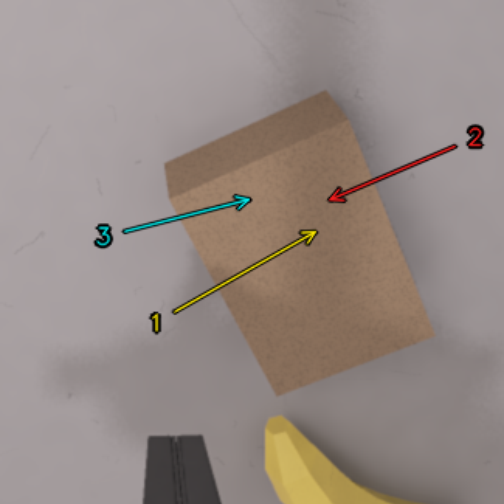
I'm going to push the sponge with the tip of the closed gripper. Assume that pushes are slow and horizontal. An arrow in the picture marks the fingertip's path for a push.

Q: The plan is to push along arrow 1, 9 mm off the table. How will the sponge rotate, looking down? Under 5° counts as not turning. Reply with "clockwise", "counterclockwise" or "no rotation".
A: no rotation
